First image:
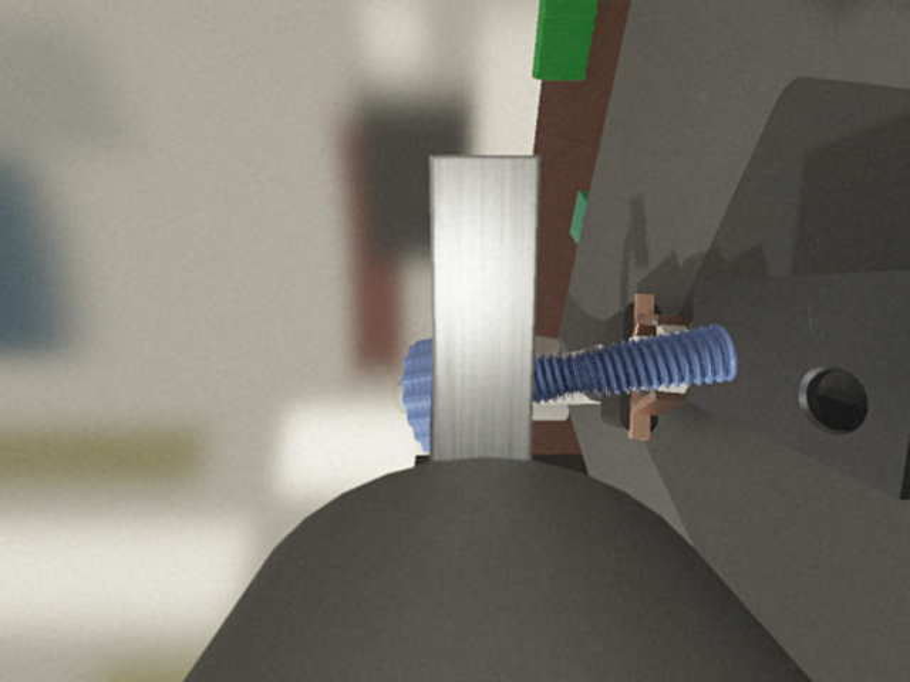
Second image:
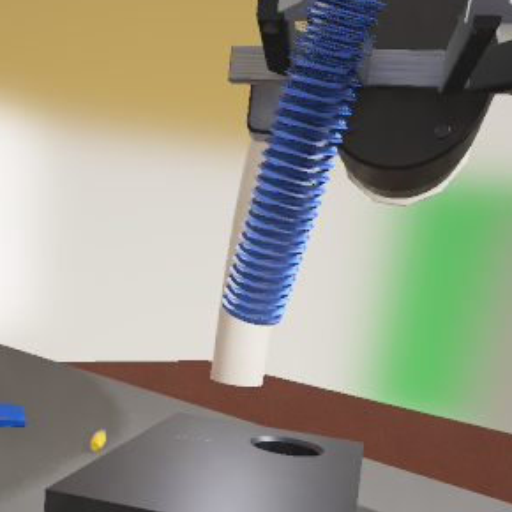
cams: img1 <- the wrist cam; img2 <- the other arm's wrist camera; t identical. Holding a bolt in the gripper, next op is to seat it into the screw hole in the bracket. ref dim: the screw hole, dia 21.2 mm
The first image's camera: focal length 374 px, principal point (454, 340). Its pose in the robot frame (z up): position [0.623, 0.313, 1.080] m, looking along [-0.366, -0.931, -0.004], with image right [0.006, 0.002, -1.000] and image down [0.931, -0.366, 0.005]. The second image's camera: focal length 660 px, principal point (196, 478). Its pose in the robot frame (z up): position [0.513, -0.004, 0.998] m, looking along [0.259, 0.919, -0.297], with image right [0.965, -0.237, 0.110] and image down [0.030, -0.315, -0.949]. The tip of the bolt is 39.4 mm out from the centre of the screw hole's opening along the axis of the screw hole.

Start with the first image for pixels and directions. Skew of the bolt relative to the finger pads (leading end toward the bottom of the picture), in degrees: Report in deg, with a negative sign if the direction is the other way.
-12.9

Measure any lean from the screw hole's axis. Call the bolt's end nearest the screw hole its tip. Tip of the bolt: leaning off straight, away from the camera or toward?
Toward

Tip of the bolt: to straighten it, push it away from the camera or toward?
Away

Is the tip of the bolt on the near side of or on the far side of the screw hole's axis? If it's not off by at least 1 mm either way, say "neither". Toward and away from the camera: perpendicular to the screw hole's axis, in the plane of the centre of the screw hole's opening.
Near side

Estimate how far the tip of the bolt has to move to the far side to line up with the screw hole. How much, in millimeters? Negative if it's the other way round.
+5

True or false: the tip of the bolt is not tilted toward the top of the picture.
False

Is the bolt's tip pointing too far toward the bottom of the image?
No
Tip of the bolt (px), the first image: (724, 351)
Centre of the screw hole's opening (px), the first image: (830, 399)
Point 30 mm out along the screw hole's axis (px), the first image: (744, 400)
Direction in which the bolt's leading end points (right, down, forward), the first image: [0.93, -0.18, -0.31]
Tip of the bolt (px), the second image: (251, 311)
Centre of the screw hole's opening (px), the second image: (286, 445)
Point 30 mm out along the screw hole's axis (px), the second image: (301, 350)
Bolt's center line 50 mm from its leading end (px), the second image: (304, 136)
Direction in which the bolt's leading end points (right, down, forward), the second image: [-0.23, 0.77, 0.59]
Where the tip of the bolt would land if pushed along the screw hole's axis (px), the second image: (234, 435)
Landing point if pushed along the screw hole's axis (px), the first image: (841, 351)

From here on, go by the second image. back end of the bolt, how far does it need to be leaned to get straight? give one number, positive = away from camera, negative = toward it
+18.5°

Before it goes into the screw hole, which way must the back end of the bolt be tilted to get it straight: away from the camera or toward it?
The back end must be tilted 18.5° away from the camera.

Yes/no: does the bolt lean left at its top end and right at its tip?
no

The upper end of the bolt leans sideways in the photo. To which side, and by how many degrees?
Right, 9.9°
